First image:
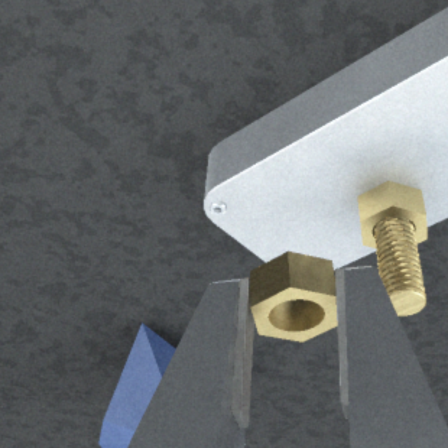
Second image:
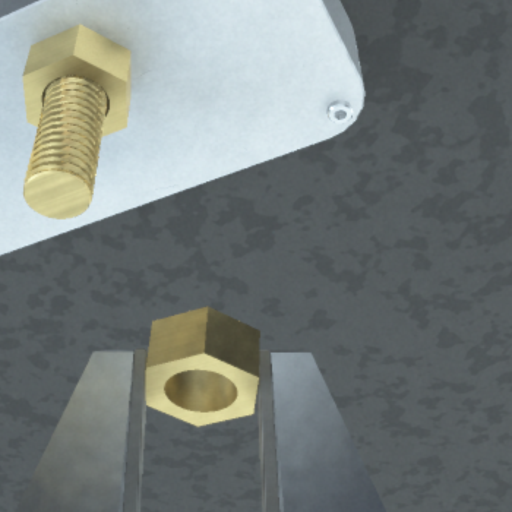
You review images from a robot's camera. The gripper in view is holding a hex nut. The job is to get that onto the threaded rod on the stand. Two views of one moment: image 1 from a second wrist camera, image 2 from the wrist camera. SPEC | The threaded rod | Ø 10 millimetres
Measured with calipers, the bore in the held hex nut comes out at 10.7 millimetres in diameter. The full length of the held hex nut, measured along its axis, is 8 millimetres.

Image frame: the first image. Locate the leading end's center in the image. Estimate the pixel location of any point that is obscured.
[294, 278]

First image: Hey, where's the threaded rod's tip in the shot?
[404, 304]

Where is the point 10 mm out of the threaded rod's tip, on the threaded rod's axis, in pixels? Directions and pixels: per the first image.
[410, 344]

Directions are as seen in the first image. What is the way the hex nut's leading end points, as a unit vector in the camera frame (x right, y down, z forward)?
[-0.06, -0.66, 0.75]

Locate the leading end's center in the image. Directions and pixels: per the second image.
[204, 343]

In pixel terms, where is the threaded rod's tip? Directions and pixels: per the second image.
[57, 196]

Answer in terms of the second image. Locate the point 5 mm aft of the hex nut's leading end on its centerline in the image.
[202, 371]

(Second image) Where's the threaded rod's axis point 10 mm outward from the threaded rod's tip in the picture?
[46, 250]

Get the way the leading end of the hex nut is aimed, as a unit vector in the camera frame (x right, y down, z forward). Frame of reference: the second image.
[0.06, -0.66, 0.75]

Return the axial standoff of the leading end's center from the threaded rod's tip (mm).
6.9 mm

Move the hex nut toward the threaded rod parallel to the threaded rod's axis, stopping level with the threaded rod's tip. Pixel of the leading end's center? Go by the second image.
[205, 307]

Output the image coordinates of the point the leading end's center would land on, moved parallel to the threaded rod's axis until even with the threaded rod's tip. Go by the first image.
[293, 250]

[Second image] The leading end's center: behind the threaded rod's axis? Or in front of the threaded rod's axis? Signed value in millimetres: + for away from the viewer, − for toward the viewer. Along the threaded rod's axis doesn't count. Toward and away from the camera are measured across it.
21.3

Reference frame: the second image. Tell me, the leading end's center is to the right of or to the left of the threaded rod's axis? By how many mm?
Right, 23.5 mm

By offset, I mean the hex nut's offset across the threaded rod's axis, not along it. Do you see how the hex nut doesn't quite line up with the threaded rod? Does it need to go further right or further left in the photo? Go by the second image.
It needs to go further left.

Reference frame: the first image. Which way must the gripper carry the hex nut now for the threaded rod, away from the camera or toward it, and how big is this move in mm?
Away from the camera, 22.3 mm.

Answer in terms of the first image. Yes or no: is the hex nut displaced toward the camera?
Yes
